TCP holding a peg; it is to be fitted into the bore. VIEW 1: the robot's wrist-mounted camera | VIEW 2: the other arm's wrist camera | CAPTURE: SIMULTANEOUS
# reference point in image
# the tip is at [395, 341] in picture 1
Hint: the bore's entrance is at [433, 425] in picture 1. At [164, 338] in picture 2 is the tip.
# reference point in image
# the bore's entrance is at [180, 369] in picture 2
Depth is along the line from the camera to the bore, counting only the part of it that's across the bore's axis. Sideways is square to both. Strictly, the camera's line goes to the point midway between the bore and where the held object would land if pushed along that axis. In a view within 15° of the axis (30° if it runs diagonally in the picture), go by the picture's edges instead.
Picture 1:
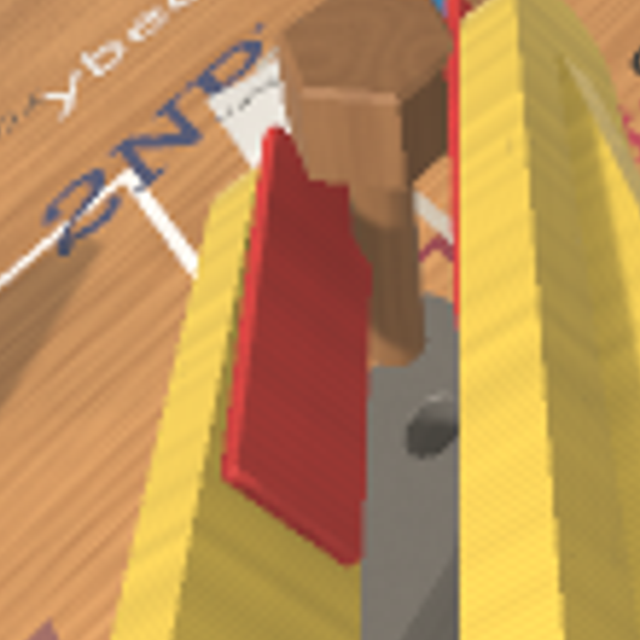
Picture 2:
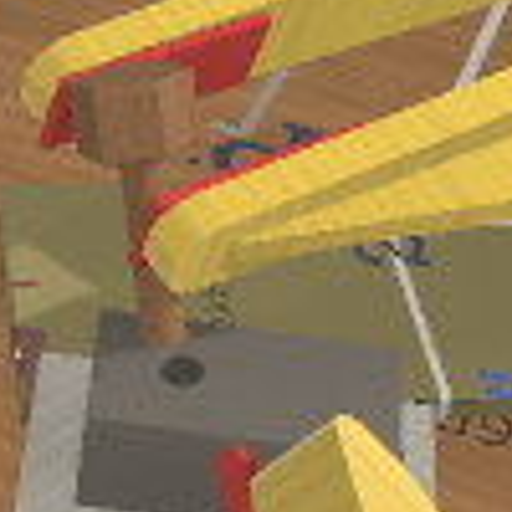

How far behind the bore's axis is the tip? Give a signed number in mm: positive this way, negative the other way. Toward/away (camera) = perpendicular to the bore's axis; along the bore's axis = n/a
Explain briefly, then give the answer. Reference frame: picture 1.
Picture 1: tip at [395, 341], bore at [433, 425]
Picture 2: tip at [164, 338], bore at [180, 369]
Let g be the gap along the axis, d the offset away from picture 1's camera, and s the offset to the right in picture 1
s ≈ 1.5 mm
In picture 1 it looks 6.3 mm out along the axis: 0.73 g + 0.68 d - 0.01 s = 6.3
In picture 2 it looks 3.0 mm out along the axis: 0.73 g - 0.65 d + 0.2 s = 3.0
Solving: g = 6.1 mm, d = 2.7 mm
Final answer: 2.7
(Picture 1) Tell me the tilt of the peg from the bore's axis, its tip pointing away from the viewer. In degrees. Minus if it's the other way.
16
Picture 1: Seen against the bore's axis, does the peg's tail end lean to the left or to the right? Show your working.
Tip at [395, 341]
20 mm back along its center line: [377, 145]
If it were straight, that would be at [260, 162]
The difference has a component of 101.7 px to the right
At about 14.34 px/mm, that's 101.7 / 14.34 = 7.1 mm
Its tail end leans asin(7.1 / 20) = 21° that way, so its tip points to the left
Final answer: right
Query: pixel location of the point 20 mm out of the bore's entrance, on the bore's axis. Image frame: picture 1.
[300, 251]
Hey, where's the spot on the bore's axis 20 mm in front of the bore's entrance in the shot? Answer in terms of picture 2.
[203, 231]
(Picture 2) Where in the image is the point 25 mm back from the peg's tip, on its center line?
[134, 116]
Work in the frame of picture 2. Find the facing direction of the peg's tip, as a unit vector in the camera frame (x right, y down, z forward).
[0.16, 0.95, 0.27]
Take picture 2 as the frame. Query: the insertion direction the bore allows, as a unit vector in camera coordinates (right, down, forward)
[-0.04, 0.77, 0.63]
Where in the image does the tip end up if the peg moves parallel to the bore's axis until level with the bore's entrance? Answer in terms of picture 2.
[158, 379]
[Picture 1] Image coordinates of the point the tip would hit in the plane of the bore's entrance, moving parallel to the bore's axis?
[433, 391]
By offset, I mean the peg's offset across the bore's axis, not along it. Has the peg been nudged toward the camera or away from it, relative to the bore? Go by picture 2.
Toward it
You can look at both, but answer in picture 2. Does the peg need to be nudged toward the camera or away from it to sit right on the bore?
Away from it
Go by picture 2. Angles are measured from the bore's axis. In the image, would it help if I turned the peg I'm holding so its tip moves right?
No
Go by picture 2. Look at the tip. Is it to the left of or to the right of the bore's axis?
left
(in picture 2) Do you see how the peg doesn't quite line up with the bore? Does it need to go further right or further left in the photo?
It needs to go further right.
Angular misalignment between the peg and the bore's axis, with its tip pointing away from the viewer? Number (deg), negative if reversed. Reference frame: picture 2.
-21
